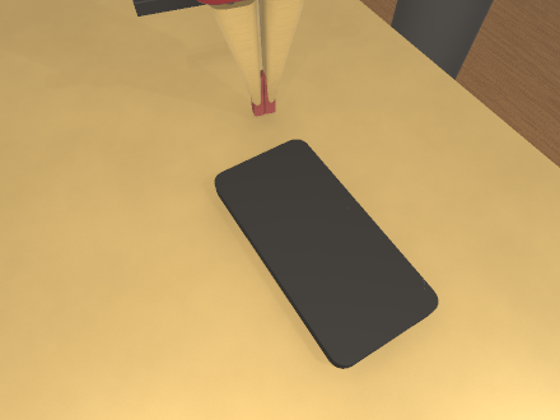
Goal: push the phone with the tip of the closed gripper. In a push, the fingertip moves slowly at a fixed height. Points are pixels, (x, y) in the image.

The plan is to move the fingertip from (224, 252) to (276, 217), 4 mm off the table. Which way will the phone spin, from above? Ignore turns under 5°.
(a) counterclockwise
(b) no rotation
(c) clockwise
c
